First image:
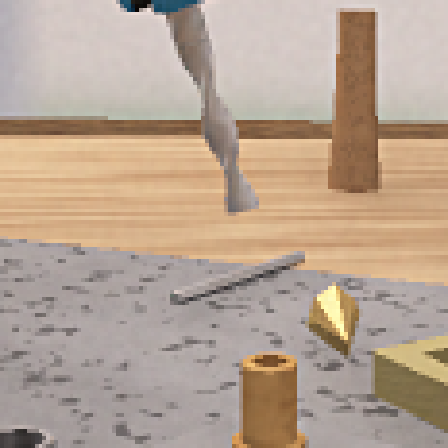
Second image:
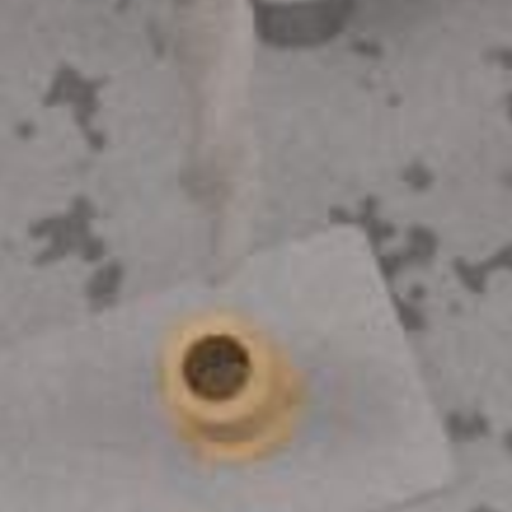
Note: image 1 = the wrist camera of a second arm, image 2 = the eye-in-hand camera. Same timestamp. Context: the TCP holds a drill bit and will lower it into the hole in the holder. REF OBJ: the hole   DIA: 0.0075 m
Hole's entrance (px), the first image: (269, 361)
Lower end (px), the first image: (243, 209)
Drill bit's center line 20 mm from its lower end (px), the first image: (216, 121)
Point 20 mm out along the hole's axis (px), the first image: (270, 271)
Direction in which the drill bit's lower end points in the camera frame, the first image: [0.21, 0.91, 0.37]
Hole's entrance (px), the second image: (216, 367)
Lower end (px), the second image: (228, 256)
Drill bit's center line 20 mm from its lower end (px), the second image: (214, 119)
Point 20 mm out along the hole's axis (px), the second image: (194, 331)
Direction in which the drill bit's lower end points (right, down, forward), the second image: [-0.03, 0.46, 0.89]
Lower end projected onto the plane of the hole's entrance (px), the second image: (258, 331)
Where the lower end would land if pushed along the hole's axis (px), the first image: (242, 358)
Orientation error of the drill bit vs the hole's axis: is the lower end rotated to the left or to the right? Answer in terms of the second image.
Left
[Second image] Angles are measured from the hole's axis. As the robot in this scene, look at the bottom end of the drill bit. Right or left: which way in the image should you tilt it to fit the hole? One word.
right
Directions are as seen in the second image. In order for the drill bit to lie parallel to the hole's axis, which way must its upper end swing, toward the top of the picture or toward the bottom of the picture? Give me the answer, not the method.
Down
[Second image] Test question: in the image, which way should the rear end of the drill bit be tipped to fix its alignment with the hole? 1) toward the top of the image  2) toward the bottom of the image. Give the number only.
2
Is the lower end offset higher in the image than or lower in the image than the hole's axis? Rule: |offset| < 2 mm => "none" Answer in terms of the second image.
Higher
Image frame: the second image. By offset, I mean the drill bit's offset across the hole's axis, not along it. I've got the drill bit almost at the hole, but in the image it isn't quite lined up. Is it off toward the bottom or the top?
top
